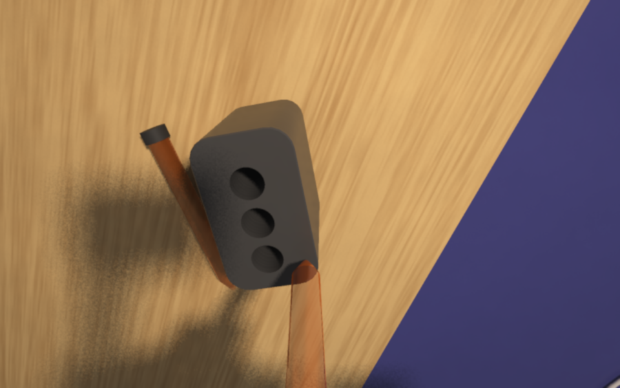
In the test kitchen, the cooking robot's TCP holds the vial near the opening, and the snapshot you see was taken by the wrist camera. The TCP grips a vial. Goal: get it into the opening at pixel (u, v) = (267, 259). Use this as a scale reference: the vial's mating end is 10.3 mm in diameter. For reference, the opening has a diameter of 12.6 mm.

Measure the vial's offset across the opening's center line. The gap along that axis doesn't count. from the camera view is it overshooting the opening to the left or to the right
to the right
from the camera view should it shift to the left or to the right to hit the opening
to the left
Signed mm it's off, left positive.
-14.9 mm
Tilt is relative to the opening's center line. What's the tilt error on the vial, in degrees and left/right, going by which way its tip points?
2° left
